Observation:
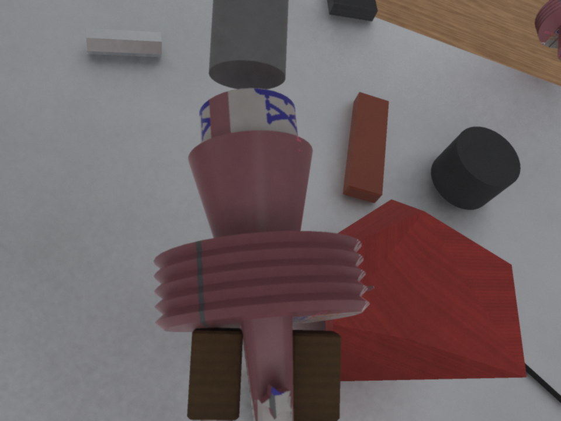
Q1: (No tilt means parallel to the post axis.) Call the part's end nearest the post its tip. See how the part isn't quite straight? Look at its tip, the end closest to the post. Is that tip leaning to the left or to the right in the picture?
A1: Left

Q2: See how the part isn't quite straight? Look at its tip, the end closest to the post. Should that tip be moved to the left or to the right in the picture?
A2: Right

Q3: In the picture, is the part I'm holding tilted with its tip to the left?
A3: Yes

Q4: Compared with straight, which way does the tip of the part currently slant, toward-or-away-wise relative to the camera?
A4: Away from the camera
